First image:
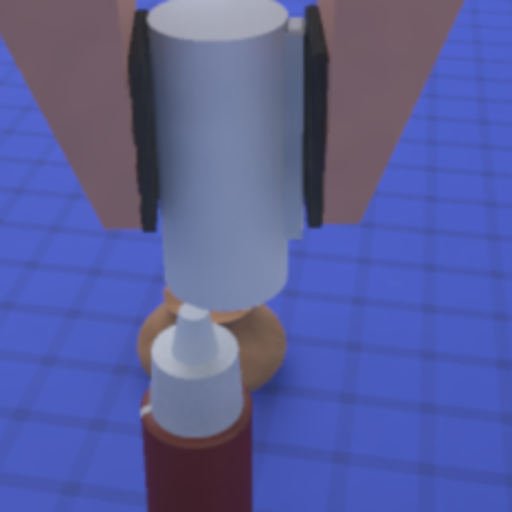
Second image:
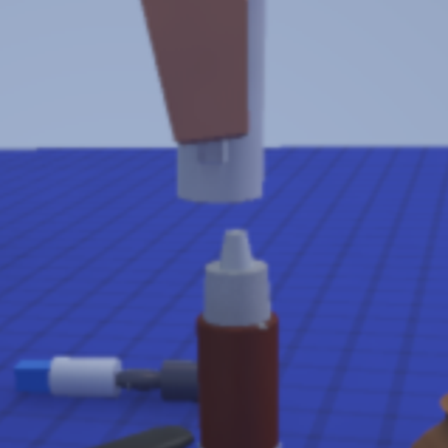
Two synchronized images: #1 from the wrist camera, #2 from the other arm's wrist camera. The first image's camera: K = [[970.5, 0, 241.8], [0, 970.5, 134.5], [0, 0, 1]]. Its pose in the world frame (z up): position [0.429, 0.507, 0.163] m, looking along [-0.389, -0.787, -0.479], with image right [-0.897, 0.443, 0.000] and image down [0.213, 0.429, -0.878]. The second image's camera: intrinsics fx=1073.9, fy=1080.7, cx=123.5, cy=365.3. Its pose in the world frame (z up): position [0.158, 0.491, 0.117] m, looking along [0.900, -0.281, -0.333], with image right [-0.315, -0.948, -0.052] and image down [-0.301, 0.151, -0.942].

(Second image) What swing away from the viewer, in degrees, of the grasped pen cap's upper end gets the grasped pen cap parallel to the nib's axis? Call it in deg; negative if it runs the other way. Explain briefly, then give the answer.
If it were straight, the grasped pen cap would be seen about 79° from end-on
It's seen about 80° from end-on
Its upper end leans 80 - 79 = 1° away from the viewer, so its bottom points toward the viewer
So: -1
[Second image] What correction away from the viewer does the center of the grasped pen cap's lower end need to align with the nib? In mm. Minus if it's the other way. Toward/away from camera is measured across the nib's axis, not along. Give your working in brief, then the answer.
The second image: bottom at (219, 196), nib at (235, 232)
The first image: bottom at (226, 275), nib at (193, 310)
Let g be the gap along the axis, d the offset away from the second image's camera, and s the offset to the right in the second image
s ≈ -3.4 mm
In the second image it looks 8.1 mm out along the axis: 0.98 g + 0.22 d = 8.1
In the first image it looks 5.2 mm across the axis (right is positive): -1.0 d + 0.01 s = 5.2
Solving: g = 9.4 mm, d = -5.2 mm
So: 5.2
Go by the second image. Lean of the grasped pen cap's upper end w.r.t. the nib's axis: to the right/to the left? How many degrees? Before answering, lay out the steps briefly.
Bottom at (219, 196)
10 mm back along its center line: (220, 150)
If it were straight, that would be at (218, 150)
The difference has a component of 1.3 px to the right
At about 4.59 px/mm, that's 1.3 / 4.59 = 0.3 mm
Its upper end leans asin(0.3 / 10) = 2° that way, so its bottom points to the left
So: Right, 2 degrees
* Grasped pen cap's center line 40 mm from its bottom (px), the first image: (218, 30)
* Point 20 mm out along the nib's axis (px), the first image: (190, 206)
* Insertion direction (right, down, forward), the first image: [0.00, 0.88, 0.48]
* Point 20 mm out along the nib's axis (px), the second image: (234, 143)
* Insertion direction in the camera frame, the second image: [0.05, 0.94, 0.33]
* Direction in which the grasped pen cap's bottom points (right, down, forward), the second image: [0.02, 0.95, 0.32]
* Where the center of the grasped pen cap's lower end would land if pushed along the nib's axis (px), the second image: (220, 238)
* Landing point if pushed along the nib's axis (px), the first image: (226, 323)
